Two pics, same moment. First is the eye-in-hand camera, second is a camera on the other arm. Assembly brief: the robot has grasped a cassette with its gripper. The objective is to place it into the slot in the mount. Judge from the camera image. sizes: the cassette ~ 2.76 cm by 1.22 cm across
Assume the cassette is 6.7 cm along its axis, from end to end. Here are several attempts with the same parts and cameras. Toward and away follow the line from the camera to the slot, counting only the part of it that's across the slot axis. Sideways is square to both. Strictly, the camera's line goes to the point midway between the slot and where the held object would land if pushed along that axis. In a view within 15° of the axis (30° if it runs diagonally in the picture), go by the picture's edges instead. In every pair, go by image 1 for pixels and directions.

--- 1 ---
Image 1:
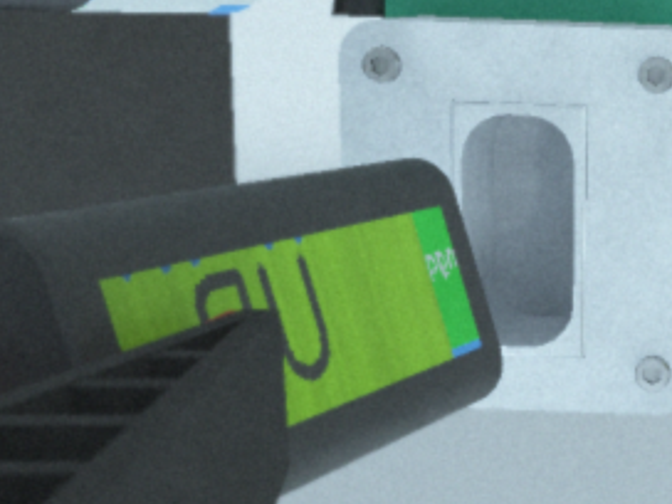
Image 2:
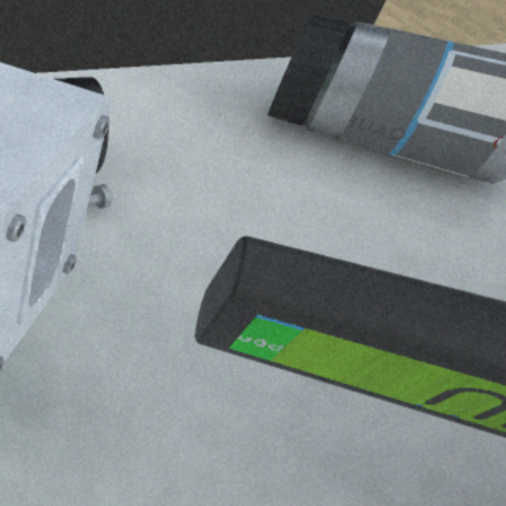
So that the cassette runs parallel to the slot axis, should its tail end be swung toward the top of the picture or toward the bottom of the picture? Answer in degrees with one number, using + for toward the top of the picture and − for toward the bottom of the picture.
-1
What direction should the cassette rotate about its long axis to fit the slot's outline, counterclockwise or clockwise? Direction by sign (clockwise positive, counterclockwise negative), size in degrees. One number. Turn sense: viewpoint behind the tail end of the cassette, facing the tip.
18
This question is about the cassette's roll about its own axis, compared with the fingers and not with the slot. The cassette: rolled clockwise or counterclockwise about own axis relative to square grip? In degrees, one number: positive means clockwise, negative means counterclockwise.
-15

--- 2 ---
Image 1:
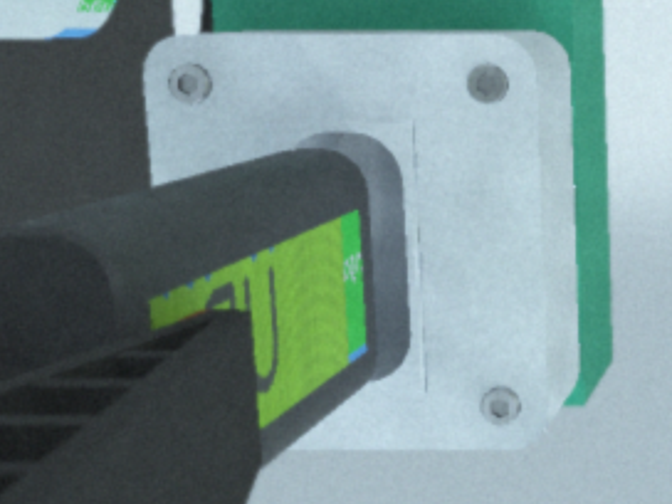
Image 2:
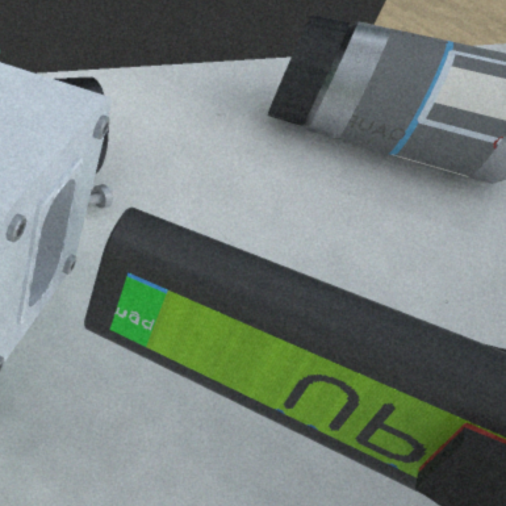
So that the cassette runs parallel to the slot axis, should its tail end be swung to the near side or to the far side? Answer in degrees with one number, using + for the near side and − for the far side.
0
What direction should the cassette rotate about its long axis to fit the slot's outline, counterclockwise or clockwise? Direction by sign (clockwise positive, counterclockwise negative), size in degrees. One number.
0
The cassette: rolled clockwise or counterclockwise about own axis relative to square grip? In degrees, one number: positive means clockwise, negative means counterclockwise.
0

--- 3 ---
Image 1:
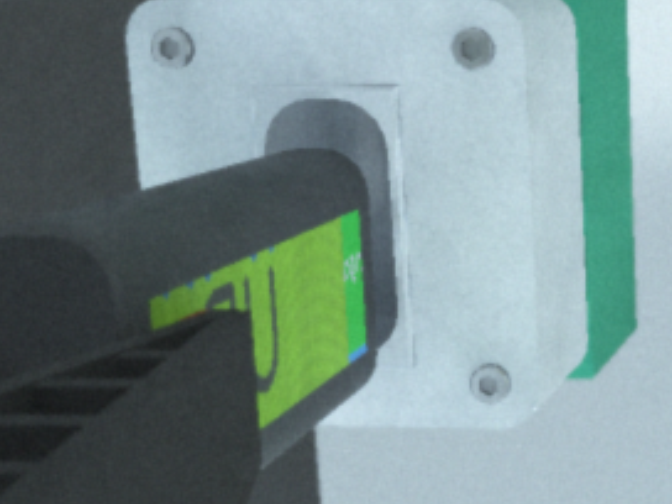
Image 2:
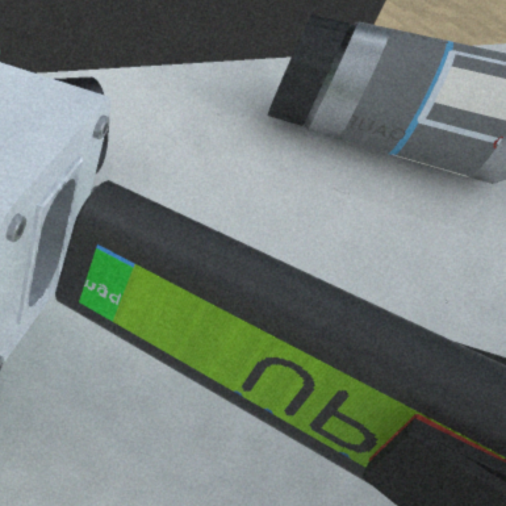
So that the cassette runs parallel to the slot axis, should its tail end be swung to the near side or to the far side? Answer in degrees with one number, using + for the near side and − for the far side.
-5
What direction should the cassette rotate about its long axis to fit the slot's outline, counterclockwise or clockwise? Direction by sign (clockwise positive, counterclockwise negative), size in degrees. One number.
0
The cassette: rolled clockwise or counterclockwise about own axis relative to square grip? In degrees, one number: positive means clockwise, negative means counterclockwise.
0
